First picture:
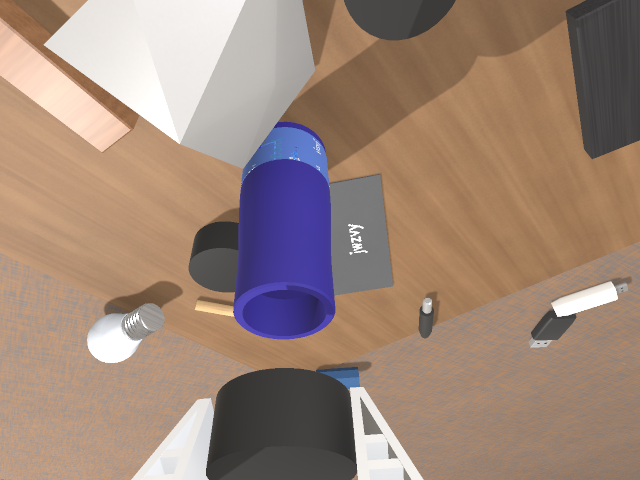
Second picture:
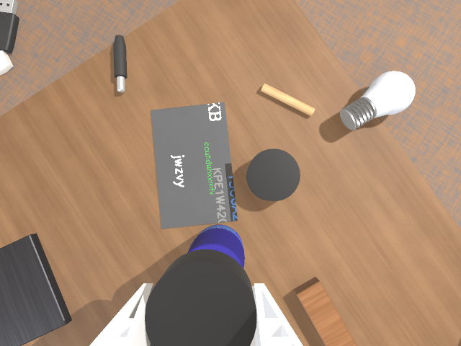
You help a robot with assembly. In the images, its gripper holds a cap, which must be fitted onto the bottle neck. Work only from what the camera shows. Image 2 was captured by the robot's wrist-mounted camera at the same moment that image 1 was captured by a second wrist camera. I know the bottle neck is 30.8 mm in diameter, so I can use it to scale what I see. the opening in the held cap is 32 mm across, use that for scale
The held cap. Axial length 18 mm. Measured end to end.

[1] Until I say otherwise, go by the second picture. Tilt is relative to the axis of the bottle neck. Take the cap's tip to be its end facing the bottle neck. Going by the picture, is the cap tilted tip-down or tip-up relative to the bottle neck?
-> tip-up
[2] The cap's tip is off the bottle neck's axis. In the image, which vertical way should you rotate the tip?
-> Down
